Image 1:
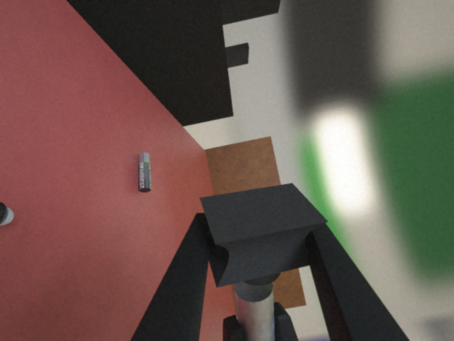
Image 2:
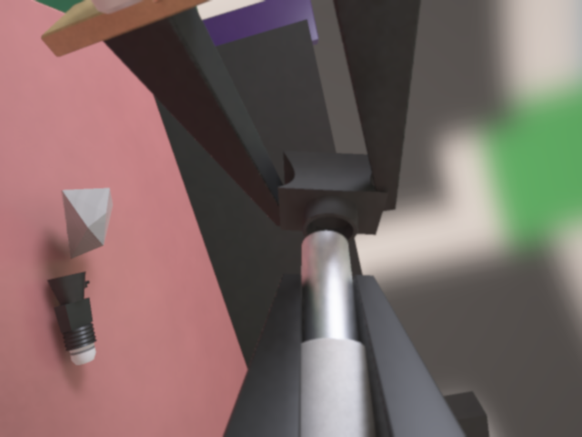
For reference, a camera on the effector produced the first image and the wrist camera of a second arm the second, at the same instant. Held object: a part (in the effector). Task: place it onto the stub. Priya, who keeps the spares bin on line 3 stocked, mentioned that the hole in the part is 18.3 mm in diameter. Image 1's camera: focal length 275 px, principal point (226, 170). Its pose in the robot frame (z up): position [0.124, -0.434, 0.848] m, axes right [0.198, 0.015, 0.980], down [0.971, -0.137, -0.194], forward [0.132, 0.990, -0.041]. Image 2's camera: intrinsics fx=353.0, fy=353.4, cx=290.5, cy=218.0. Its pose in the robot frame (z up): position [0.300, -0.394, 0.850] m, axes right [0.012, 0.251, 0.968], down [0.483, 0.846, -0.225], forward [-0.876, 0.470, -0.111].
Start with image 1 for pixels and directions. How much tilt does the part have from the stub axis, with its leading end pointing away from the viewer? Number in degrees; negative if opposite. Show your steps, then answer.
Leading end at (256, 264)
20 mm back along its center line: (258, 228)
If it were straight, that would be at (253, 225)
The difference has a component of 3.1 px toward the viewer
At about 1.44 px/mm, that's 3.1 / 1.44 = 2.2 mm
Its tail end leans asin(2.2 / 20) = 6° that way, so its leading end points away from the viewer
Answer: 6
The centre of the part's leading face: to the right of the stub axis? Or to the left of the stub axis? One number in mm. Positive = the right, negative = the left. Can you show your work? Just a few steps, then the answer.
Leading end at (256, 264), stub at (253, 286)
Gap along the axis ≈ 9.6 mm
Pushed straight on, it lands at (257, 281)
Its miss has a component of 4.0 px to the right
Scale that way ≈ 2.27 px/mm
Offset = 4.0 / 2.27 = 1.8 mm
Answer: 1.8
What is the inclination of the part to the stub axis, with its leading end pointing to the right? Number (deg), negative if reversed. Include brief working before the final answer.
Leading end at (256, 264)
20 mm back along its center line: (258, 228)
If it were straight, that would be at (253, 225)
The difference has a component of 4.6 px to the right
At about 2.51 px/mm, that's 4.6 / 2.51 = 1.8 mm
Its tail end leans asin(1.8 / 20) = 5° that way, so its leading end points to the left
Answer: -5
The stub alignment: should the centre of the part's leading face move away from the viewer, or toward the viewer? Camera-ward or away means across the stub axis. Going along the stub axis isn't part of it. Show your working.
Image 1: leading end at (256, 264), stub at (253, 286)
Image 2: leading end at (329, 231), stub at (324, 246)
Let g be the gap along the axis, d the offset away from image 1's camera, and s the offset to the right in image 1
s ≈ 1.8 mm
In image 1 it looks 8.5 mm out along the axis: 0.7 g + 0.71 d - 0.01 s = 8.5
In image 2 it looks 6.0 mm out along the axis: 0.76 g - 0.64 d + 0.14 s = 6.0
Solving: g = 9.7 mm, d = 2.5 mm
Answer: toward
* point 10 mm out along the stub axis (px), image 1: (252, 268)
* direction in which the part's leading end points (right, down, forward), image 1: [0.00, 0.88, 0.48]
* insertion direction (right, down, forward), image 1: [0.09, 0.92, 0.38]
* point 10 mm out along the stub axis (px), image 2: (323, 227)
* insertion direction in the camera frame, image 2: [-0.03, 0.70, -0.71]
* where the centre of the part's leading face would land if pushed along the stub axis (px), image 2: (331, 250)
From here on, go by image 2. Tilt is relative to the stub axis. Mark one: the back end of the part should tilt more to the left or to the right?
left
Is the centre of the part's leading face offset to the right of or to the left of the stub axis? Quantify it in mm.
right, 2.2 mm
